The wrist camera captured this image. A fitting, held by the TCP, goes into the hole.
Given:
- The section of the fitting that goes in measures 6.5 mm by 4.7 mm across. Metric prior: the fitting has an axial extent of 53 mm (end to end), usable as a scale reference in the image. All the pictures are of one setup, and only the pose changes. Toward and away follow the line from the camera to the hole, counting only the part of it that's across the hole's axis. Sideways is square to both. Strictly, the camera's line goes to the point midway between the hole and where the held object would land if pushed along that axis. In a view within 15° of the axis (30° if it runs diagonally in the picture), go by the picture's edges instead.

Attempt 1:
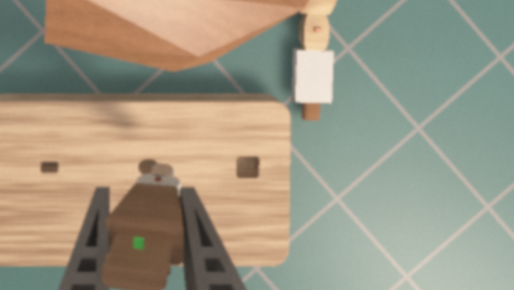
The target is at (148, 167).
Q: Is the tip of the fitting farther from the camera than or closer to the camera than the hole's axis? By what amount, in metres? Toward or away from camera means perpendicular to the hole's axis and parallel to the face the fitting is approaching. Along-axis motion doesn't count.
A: Closer, 0.003 m
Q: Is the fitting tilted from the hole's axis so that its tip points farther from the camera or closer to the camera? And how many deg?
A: Farther, 2°
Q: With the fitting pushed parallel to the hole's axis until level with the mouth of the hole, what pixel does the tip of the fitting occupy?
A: (159, 155)

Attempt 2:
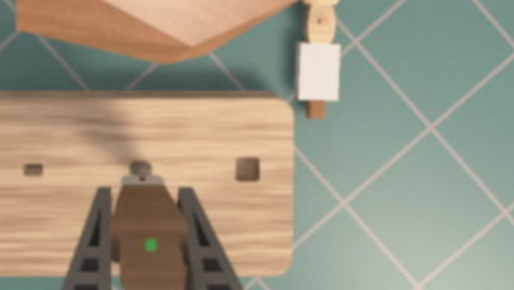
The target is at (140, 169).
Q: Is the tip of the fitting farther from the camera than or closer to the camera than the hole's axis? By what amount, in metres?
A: 0.000 m
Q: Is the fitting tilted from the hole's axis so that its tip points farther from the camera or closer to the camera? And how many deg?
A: 0°
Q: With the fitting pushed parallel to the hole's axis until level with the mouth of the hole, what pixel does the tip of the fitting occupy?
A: (140, 169)

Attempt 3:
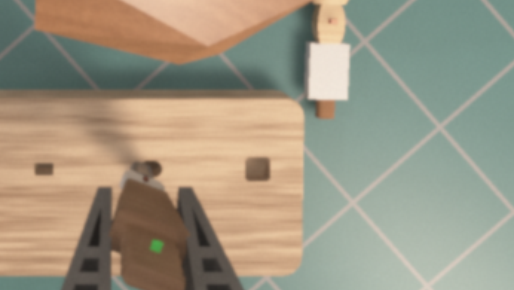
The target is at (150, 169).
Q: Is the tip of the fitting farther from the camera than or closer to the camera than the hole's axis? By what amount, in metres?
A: 0.000 m
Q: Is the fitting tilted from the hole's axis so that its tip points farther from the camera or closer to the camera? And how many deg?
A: 0°
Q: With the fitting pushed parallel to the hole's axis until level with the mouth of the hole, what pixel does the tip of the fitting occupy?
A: (140, 169)

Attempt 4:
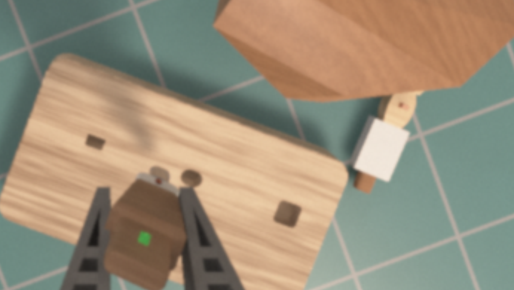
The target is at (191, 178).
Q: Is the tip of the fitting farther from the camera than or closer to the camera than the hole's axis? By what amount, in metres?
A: Closer, 0.007 m
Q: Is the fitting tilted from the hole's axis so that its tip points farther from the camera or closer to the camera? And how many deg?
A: Farther, 6°
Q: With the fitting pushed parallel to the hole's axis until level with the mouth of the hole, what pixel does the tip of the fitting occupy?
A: (157, 165)

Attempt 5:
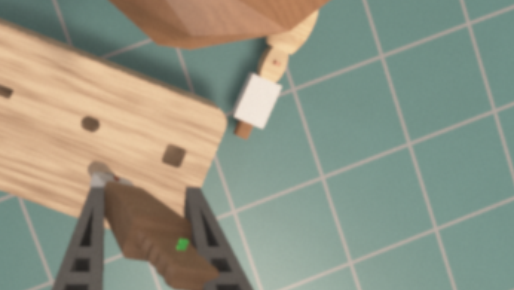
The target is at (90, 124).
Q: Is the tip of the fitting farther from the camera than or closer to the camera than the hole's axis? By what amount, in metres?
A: Farther, 0.004 m
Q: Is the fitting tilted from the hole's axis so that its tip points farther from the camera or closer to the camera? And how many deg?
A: Closer, 3°
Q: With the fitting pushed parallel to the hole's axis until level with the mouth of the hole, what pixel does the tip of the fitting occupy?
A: (94, 135)

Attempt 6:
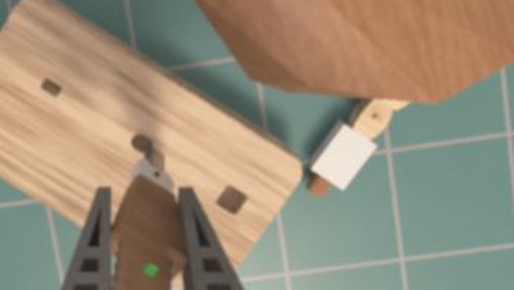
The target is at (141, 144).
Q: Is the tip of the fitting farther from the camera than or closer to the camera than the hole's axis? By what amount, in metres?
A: Farther, 0.003 m
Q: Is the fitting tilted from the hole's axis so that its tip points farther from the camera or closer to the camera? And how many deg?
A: Closer, 8°
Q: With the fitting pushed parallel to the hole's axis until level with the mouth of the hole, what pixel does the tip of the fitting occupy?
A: (154, 153)

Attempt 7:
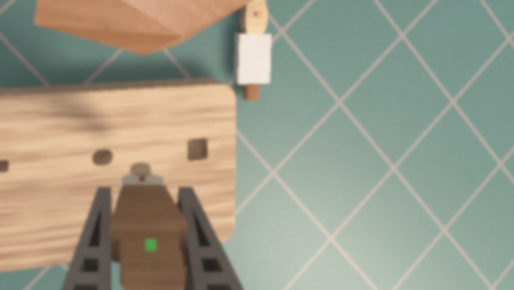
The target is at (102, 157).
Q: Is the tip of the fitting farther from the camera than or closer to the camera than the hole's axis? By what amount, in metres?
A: Farther, 0.005 m
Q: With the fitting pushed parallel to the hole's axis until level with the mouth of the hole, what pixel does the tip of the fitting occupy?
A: (131, 155)

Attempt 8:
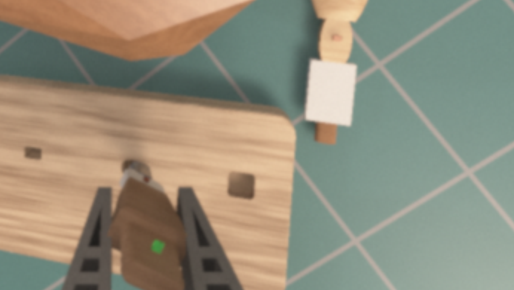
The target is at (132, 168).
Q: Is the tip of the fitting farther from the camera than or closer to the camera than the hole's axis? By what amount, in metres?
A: Closer, 0.001 m
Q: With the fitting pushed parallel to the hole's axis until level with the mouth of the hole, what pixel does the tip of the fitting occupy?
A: (140, 168)
